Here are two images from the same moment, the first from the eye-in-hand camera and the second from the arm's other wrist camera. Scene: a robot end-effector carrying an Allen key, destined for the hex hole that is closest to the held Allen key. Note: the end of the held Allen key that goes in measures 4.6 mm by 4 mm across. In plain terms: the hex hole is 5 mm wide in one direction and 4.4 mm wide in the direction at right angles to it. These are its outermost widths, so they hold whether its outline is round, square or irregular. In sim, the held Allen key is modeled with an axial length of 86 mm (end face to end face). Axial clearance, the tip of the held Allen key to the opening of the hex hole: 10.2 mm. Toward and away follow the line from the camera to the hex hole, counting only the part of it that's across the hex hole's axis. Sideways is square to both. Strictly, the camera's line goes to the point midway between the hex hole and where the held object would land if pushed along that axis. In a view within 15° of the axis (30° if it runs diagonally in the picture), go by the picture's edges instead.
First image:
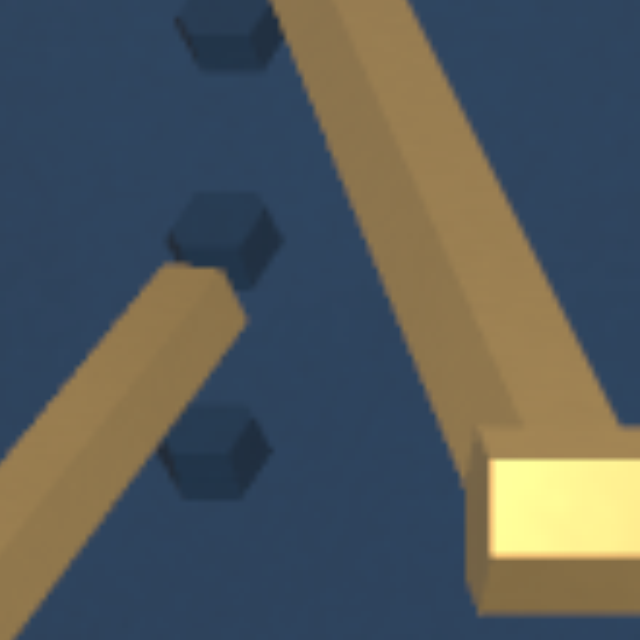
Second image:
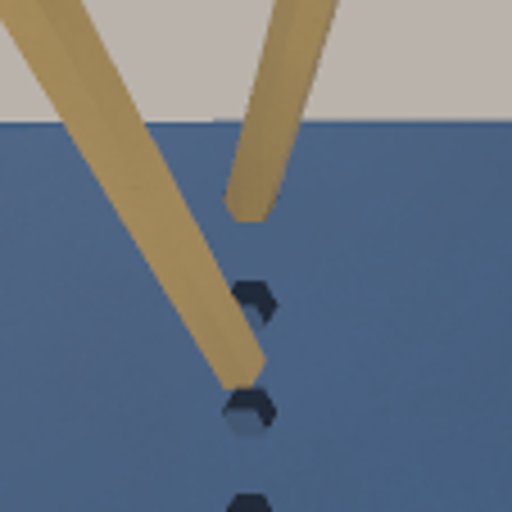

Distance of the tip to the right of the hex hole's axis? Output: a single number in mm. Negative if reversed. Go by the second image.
-2.3

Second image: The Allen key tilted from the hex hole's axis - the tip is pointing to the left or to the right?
Right

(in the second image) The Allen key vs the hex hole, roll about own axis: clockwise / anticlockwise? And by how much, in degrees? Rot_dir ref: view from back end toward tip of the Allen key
0.0 degrees

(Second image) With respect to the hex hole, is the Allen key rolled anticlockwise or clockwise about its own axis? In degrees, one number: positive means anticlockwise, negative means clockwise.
0.0
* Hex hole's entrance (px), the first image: (224, 240)
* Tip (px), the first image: (192, 312)
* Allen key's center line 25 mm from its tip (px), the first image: (20, 533)
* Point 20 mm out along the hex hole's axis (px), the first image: (275, 407)
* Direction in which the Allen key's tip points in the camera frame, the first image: [0.33, -0.38, 0.86]
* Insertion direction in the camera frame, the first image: [0.00, -0.40, 0.92]
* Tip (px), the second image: (239, 364)
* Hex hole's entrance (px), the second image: (249, 412)
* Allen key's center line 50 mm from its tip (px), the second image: (53, 33)
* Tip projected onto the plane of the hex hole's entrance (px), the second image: (224, 408)
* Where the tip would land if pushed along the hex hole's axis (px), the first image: (170, 232)
